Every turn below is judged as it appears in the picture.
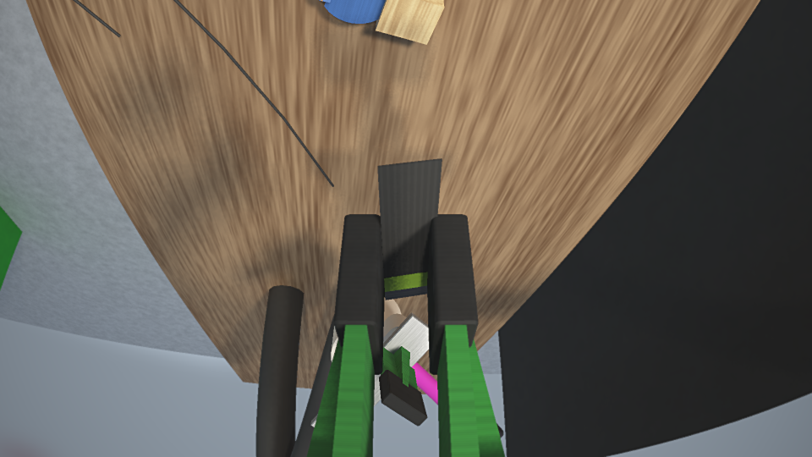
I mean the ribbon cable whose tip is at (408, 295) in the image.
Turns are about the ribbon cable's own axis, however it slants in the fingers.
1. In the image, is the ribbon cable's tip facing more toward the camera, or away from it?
Away

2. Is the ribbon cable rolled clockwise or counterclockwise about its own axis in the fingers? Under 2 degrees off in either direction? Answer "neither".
Counterclockwise
